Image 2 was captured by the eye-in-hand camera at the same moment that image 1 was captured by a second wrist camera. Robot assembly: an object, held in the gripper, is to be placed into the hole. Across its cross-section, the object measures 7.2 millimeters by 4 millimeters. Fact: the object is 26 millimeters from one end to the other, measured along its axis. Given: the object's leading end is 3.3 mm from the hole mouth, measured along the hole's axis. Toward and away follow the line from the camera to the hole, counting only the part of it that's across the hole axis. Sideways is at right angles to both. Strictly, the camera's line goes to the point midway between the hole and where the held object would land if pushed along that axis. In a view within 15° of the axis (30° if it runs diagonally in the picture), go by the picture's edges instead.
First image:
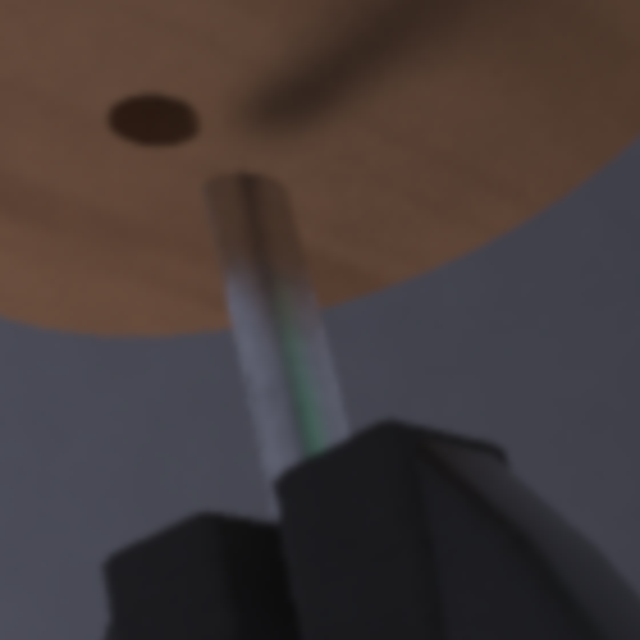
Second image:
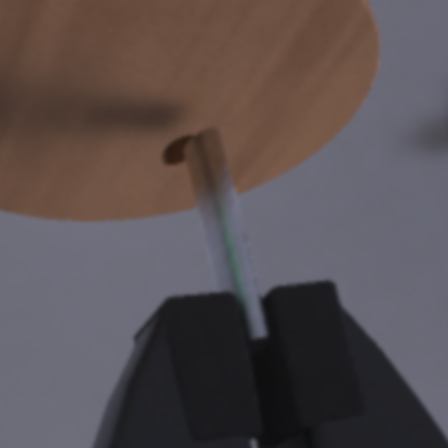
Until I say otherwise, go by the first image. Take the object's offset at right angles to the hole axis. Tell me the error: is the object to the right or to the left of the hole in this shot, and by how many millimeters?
To the right, 3.8 millimeters

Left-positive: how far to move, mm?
3.8 mm
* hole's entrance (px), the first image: (155, 121)
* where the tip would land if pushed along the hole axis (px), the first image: (230, 148)

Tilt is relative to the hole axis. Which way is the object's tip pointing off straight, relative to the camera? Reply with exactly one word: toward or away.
toward

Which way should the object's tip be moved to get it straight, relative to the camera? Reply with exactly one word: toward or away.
away
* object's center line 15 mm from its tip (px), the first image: (299, 417)

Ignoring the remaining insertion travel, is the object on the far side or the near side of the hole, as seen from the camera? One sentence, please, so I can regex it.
It is on the far side.

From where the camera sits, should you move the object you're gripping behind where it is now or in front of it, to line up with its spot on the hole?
In front
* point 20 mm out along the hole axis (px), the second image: (200, 296)
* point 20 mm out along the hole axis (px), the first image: (246, 418)
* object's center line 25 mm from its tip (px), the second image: (247, 339)
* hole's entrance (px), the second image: (180, 150)

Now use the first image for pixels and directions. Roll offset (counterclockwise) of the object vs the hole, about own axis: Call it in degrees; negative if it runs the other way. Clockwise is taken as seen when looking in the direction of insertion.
3
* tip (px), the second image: (202, 143)

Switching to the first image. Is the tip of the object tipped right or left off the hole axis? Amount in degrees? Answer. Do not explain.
right, 4°

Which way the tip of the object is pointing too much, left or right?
It points too much to the right.

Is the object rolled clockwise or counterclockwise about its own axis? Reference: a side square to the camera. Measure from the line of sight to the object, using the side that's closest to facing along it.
counterclockwise
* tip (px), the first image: (245, 192)
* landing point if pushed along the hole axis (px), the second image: (198, 120)
